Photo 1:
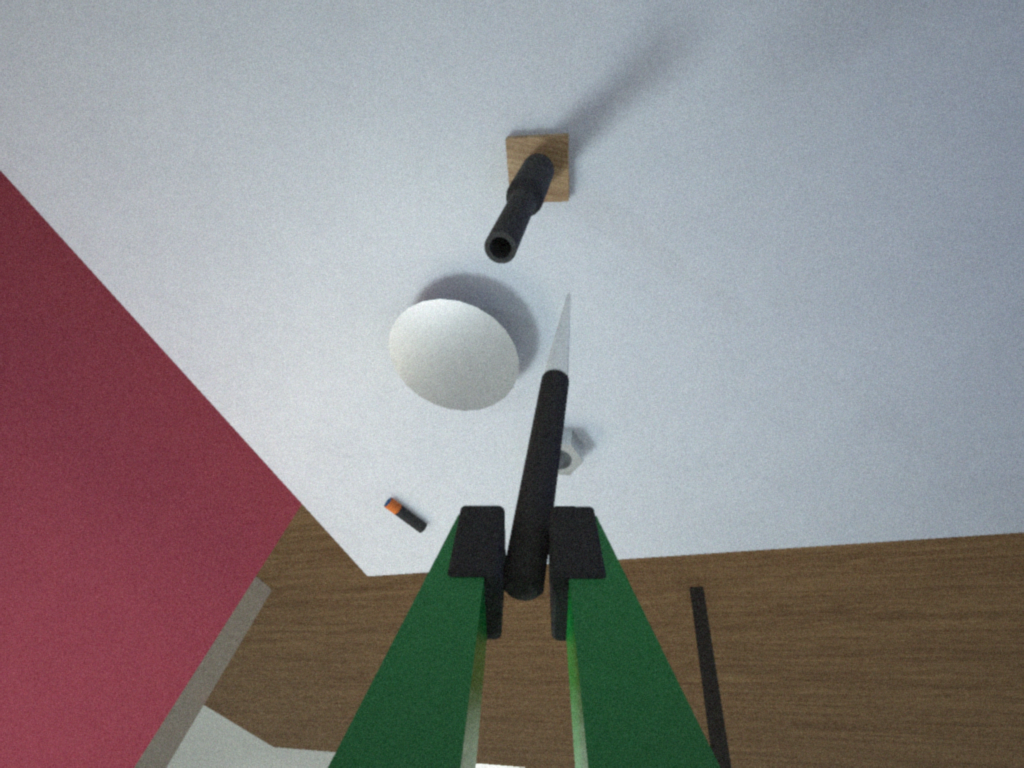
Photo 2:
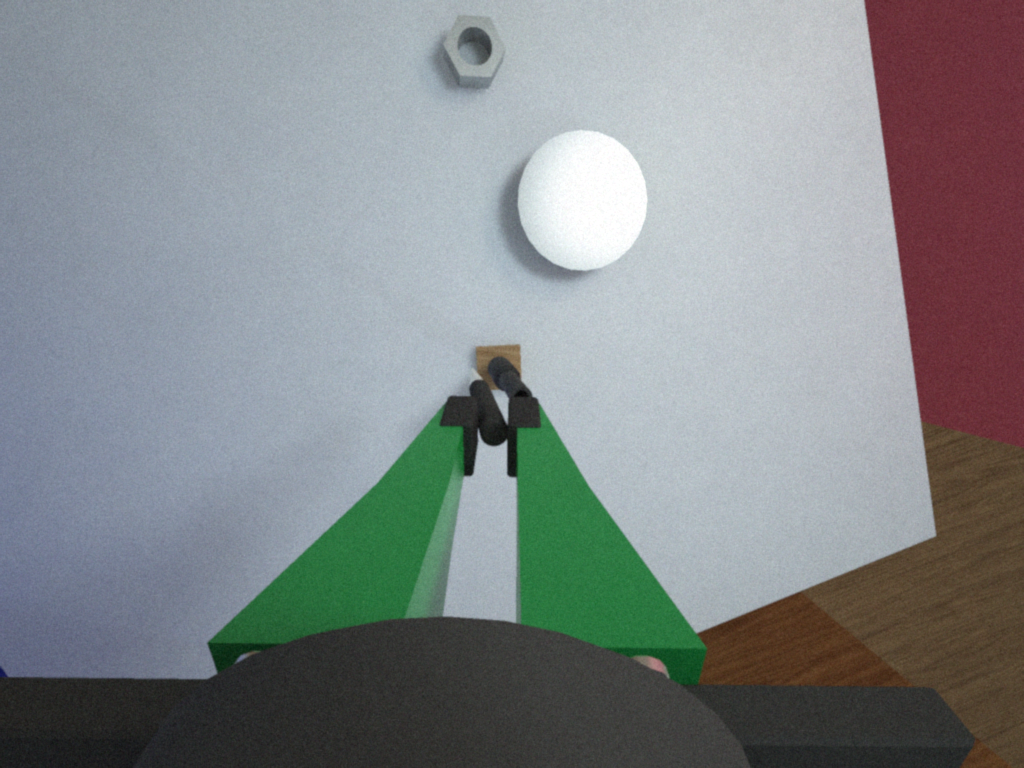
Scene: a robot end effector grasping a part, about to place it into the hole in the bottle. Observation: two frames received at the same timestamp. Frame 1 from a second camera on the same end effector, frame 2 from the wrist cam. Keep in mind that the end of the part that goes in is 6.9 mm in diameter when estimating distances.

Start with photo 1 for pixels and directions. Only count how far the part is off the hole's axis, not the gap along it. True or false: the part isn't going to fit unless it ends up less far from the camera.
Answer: True

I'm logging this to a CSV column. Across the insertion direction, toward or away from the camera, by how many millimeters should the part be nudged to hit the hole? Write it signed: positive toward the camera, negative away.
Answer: 7

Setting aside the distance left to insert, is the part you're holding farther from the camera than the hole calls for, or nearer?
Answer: Farther

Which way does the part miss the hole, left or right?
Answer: right
